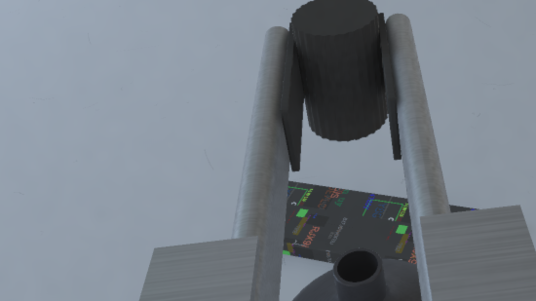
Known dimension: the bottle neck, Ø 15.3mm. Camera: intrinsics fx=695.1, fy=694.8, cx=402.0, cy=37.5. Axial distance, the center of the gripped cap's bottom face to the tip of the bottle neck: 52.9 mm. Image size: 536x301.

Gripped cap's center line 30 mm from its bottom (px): [335, 19]

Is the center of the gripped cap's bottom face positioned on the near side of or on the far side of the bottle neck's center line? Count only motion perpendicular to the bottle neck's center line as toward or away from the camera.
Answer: Far side
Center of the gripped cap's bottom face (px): [348, 116]
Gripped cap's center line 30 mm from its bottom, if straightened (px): [331, 18]
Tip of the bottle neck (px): [357, 266]
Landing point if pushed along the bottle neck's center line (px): [372, 258]

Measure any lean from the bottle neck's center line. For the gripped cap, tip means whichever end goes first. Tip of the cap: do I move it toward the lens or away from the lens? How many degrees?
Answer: Toward the lens, 2°

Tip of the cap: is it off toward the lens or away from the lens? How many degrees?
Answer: Away from the lens, 2°
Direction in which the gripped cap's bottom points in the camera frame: [0.07, 0.86, 0.50]
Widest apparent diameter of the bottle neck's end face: 51 px
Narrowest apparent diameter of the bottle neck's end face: 37 px
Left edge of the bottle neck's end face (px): [332, 271]
